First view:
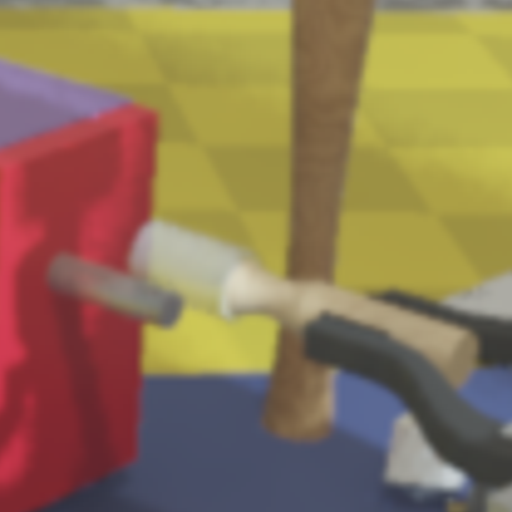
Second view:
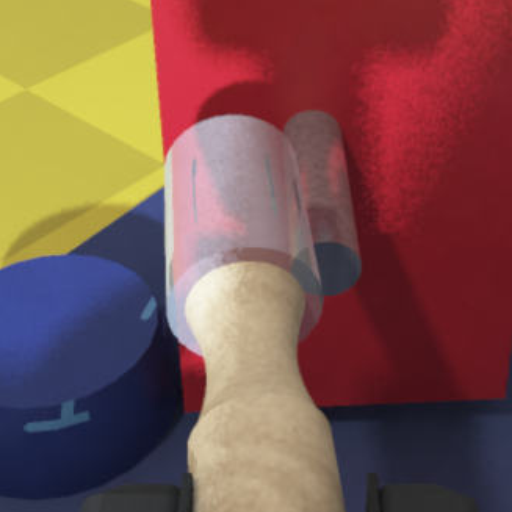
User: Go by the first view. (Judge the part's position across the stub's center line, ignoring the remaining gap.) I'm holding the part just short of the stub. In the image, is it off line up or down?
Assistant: up
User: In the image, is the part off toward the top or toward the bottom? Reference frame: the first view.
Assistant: Top
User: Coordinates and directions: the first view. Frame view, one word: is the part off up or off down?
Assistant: up
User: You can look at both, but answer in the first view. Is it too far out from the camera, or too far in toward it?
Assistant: Too far in toward the camera, 16.6 mm.
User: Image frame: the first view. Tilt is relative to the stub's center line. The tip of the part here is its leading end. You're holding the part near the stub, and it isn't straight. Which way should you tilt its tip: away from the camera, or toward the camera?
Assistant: away
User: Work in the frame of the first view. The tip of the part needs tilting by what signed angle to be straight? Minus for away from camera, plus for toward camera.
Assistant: -4°
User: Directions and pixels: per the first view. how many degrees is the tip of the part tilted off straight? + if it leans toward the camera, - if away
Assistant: +4°
